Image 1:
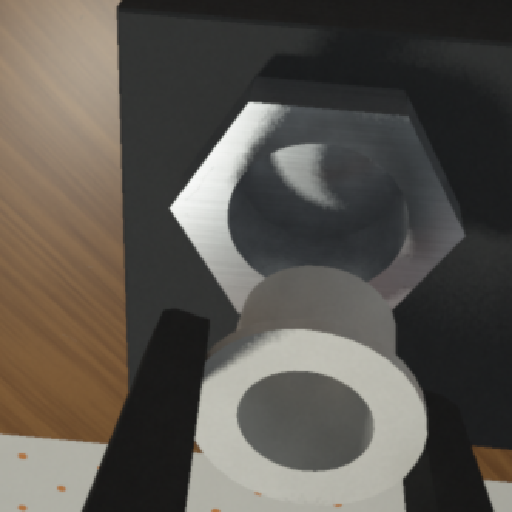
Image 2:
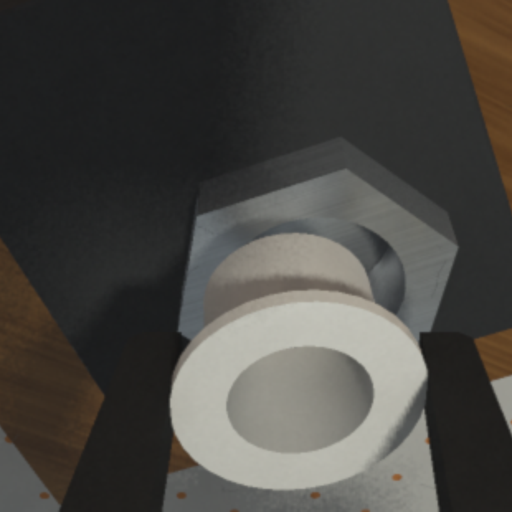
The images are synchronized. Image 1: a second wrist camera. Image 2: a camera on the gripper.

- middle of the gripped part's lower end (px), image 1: [317, 328]
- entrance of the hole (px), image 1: [317, 221]
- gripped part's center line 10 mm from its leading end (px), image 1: [311, 377]
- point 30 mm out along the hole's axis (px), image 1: [308, 360]
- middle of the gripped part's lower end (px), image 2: [287, 300]
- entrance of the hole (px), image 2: [315, 290]
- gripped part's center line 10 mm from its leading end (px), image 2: [294, 352]
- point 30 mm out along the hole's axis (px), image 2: [330, 450]
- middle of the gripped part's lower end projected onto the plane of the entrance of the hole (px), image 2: [284, 243]
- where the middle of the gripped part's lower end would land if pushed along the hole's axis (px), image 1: [320, 275]
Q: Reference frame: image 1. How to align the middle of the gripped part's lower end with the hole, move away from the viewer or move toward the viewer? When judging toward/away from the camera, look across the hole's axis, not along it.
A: toward
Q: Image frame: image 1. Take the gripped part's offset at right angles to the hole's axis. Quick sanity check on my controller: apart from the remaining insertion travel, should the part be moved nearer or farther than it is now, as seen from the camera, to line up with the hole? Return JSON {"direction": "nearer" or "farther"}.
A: {"direction": "nearer"}
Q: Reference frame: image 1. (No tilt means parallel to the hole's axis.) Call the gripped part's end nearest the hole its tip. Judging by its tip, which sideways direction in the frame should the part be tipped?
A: Left
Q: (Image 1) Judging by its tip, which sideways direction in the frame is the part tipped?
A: Right
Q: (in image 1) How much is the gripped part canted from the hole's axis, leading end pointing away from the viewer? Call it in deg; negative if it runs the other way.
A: 1
